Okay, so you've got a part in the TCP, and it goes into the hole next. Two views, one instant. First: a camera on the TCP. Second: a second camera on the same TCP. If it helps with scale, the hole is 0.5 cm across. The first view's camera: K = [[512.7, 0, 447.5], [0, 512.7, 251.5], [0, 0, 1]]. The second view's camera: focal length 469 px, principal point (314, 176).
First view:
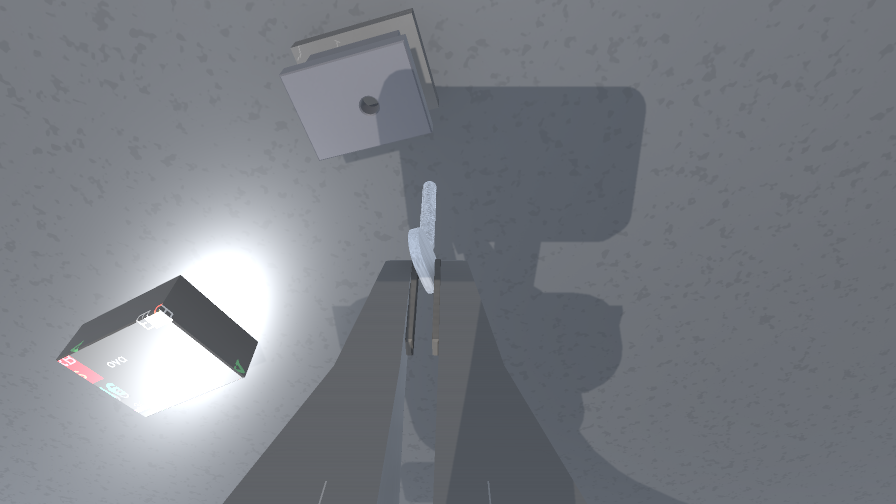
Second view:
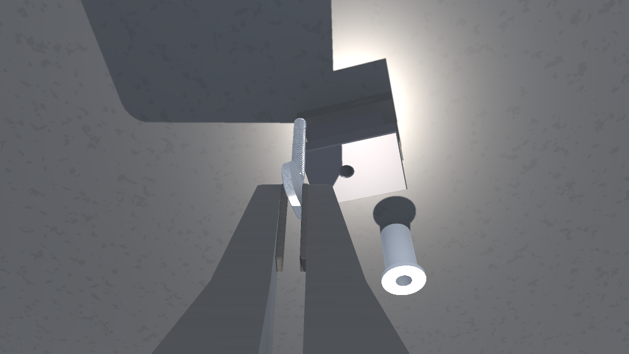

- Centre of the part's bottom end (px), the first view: (429, 186)
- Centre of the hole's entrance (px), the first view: (369, 106)
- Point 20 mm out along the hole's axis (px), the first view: (359, 139)
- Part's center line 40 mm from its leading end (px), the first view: (424, 276)
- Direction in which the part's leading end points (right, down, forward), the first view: [0.00, -0.61, 0.79]
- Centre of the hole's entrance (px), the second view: (346, 171)
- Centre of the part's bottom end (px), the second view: (300, 122)
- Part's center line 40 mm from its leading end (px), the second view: (295, 205)
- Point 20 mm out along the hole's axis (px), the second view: (349, 208)
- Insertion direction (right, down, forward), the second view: [0.01, -0.60, 0.80]
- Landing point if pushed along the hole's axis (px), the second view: (300, 116)
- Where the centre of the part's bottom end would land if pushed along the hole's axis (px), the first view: (430, 178)
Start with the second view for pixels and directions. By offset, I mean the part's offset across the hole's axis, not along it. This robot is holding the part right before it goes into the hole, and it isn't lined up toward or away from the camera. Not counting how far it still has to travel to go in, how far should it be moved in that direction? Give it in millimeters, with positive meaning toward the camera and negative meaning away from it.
-22.9 mm
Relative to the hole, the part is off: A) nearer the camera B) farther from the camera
A
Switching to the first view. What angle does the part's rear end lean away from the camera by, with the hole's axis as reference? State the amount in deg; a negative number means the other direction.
0
